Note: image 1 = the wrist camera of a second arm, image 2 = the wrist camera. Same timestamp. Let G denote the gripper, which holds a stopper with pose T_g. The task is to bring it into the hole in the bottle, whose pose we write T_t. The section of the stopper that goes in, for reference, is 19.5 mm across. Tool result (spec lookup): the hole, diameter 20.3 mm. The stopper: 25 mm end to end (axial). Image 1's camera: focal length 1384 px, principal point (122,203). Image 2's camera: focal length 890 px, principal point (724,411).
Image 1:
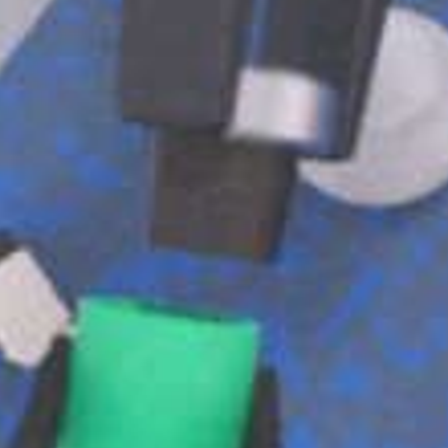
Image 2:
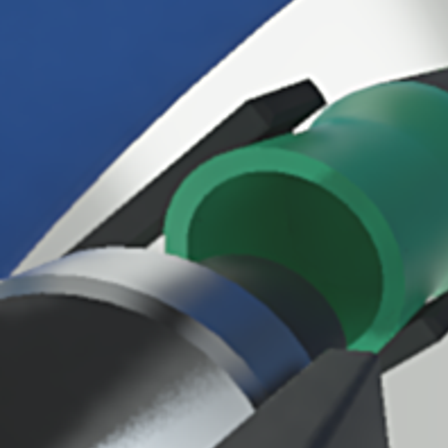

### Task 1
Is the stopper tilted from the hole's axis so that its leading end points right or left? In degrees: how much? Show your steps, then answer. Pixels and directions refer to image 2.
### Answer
Leading end at (255,342)
20 mm back along its center line: (136,430)
If it were straight, that would be at (136,430)
The difference has a component of 0.0 px right
At about 12.86 px/mm, that's 0.0 / 12.86 = 0.0 mm
Its rear end leans asin(0.0 / 20) = 0° that way
Answer: 0°
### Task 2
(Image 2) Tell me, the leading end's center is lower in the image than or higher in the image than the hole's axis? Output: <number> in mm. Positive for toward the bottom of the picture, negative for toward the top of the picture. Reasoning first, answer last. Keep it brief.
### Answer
Leading end at (255,342), hole at (285,268)
Gap along the axis ≈ 8.6 mm
Pushed straight in, it lands at (293,315)
Its miss has a component of 47.3 px toward the bottom of the picture
Scale that way ≈ 9.28 px/mm
Offset = 47.3 / 9.28 = 5.1 mm
Answer: 5.1
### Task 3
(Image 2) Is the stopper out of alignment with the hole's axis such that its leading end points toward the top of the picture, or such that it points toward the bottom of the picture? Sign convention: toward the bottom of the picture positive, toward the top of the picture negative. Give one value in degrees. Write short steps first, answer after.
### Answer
Leading end at (255,342)
20 mm back along its center line: (136,430)
If it were straight, that would be at (136,430)
The difference has a component of 0.0 px toward the bottom of the picture
At about 12.02 px/mm, that's 0.0 / 12.02 = 0.0 mm
Its rear end leans asin(0.0 / 20) = 0° that way
Answer: 0
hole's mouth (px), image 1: (170,311)
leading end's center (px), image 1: (211,254)
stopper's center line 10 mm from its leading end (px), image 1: (222,180)
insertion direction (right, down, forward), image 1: [-0.15, 0.99, 0.00]
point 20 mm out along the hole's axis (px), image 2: (183,332)
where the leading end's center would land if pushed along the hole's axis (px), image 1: (201,318)
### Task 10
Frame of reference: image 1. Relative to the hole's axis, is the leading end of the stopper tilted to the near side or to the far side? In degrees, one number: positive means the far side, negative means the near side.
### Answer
0
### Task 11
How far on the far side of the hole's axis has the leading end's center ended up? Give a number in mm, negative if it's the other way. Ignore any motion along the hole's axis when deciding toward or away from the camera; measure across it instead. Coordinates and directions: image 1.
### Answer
-2.8
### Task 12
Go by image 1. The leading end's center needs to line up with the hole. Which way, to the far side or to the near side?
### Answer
far side
